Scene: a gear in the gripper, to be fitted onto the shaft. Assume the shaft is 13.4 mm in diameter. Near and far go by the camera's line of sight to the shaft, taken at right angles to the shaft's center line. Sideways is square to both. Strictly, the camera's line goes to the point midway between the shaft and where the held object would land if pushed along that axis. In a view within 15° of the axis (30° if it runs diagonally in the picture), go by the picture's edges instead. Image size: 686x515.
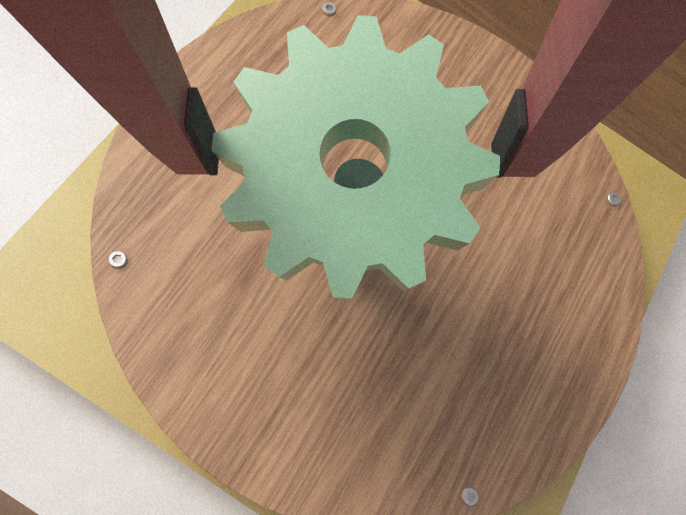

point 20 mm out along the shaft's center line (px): (380, 145)
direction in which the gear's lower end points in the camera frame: [0.02, 0.09, 1.00]
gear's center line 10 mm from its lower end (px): (354, 159)
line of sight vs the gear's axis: 14°
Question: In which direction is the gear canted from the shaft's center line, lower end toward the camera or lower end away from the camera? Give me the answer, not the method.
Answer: away
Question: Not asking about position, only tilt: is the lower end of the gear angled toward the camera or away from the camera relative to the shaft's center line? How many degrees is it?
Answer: away, 16°
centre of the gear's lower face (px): (354, 170)
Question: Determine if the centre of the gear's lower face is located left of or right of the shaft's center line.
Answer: left
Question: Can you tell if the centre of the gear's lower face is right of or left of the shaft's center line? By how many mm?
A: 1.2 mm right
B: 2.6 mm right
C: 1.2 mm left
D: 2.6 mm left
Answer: D
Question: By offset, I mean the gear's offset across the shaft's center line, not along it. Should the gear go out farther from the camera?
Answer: Yes
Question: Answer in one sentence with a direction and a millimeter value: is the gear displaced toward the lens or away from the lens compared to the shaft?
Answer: It is displaced 2.5 mm toward the lens.
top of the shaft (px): (360, 182)
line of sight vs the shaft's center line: 28°
